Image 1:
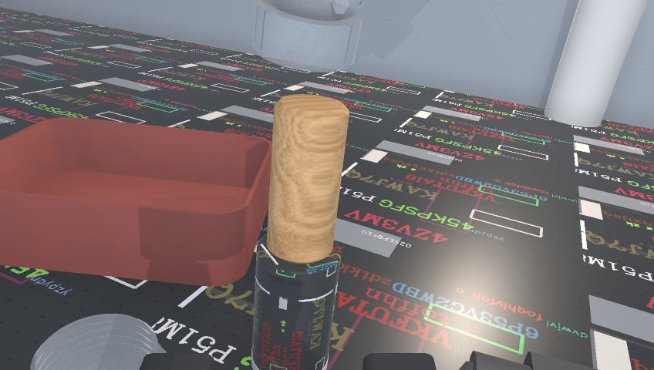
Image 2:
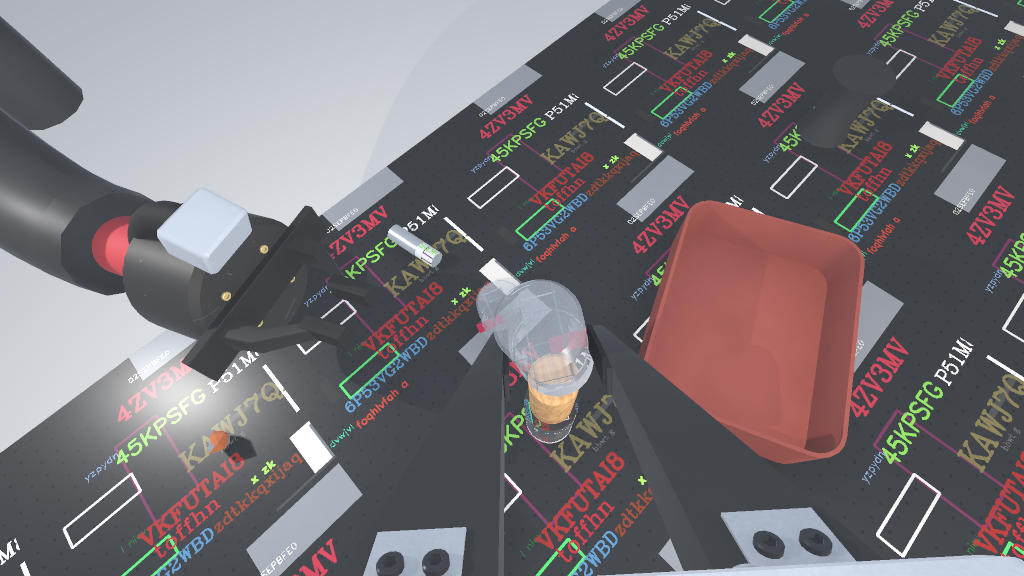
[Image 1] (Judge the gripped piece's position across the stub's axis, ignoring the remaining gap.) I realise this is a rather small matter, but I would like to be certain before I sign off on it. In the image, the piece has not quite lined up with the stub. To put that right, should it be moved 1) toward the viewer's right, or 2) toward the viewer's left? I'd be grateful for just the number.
1
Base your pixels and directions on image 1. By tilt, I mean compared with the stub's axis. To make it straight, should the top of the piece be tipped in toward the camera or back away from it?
It should be tipped 9 degrees back away from the camera.
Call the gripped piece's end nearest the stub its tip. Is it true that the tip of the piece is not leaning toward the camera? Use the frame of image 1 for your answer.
Yes
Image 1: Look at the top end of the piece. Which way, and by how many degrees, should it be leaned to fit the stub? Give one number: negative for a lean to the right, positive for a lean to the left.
+4°
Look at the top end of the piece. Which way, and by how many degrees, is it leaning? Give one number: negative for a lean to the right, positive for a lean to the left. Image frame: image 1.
-4°
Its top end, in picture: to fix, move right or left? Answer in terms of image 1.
left
